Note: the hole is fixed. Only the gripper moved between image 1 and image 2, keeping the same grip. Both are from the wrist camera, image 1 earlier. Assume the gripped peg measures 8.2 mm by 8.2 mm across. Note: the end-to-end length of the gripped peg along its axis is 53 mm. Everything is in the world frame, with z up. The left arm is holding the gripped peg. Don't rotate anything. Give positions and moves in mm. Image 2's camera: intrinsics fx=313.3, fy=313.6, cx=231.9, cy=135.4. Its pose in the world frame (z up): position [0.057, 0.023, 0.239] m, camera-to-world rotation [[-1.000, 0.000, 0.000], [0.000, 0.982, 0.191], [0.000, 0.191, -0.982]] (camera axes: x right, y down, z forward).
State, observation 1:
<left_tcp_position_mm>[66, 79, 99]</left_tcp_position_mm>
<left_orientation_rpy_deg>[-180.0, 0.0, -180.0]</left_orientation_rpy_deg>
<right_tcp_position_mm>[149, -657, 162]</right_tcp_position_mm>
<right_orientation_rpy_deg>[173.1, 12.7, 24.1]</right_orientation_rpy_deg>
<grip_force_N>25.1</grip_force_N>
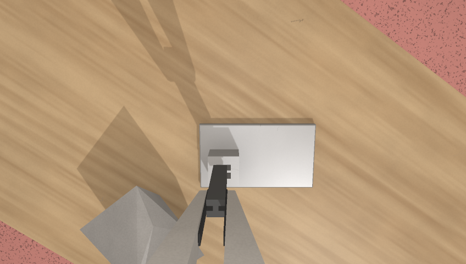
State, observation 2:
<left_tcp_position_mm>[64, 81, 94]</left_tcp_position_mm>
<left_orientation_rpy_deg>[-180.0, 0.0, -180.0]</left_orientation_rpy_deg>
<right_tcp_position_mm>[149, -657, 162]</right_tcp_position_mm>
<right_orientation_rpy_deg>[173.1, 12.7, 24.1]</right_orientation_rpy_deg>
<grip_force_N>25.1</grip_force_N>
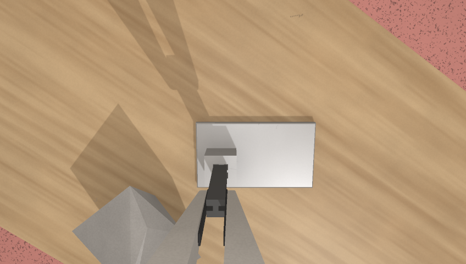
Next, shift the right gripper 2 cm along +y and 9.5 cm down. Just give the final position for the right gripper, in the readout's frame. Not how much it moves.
[149, -637, 67]
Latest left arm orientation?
[-180.0, 0.0, -180.0]
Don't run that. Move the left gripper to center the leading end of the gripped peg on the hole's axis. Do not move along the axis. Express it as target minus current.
[0, 0, 0]
